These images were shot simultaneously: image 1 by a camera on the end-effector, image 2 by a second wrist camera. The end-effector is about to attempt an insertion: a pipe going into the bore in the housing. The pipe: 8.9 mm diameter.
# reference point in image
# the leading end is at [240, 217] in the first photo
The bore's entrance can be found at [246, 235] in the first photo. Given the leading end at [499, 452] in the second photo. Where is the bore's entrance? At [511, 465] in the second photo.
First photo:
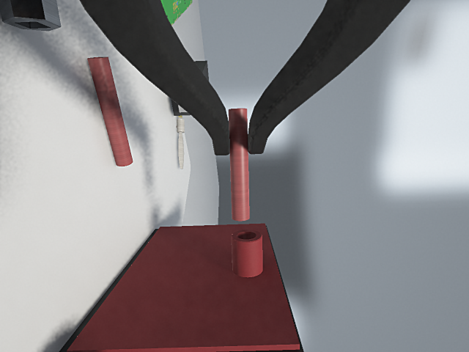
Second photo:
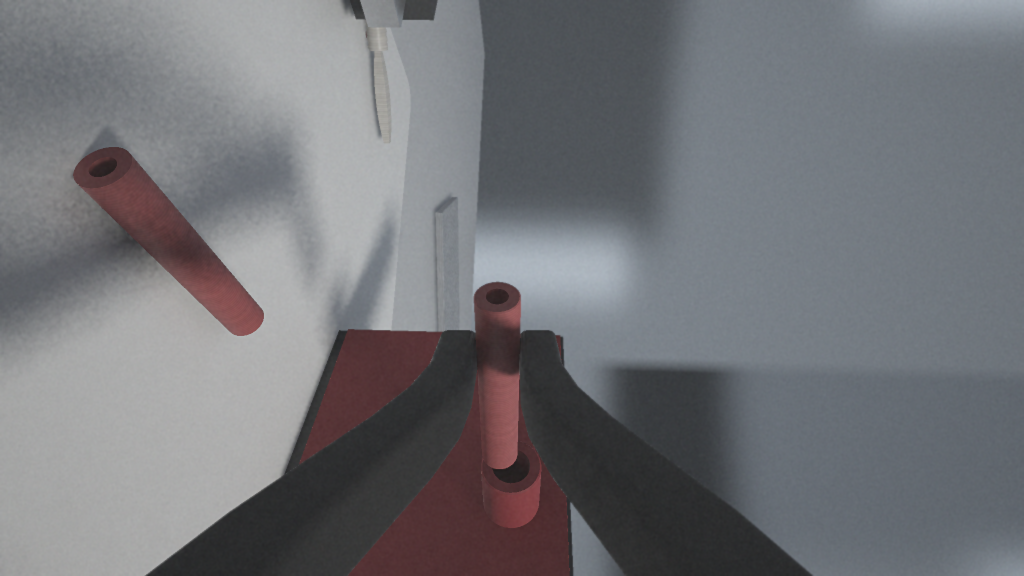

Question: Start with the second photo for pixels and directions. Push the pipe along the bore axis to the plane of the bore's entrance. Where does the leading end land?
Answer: [500, 474]

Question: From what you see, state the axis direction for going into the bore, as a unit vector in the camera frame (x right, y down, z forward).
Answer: [0.00, 0.75, 0.67]

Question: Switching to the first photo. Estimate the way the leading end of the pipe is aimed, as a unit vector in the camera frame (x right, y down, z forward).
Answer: [0.03, 0.98, 0.18]

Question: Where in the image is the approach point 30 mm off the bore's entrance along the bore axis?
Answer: [244, 178]

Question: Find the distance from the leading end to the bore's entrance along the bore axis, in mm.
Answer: 10.6

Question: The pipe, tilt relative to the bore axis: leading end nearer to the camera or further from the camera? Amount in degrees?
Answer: 0°

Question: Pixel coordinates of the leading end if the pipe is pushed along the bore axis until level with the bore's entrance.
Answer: [241, 237]

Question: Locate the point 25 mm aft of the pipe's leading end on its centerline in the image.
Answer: [239, 168]

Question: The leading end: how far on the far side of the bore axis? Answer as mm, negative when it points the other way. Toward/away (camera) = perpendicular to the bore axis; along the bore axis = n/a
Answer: -2.8

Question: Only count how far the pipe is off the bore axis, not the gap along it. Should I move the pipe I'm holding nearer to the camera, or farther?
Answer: I should move it farther.

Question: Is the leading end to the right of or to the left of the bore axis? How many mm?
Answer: 2.7 mm left

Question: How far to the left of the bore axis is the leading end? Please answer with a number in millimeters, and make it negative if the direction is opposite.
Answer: 2.7

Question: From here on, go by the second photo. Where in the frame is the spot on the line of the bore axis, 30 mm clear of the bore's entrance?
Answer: [511, 396]

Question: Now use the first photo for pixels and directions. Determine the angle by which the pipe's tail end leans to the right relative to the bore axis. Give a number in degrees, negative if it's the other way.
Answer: 0
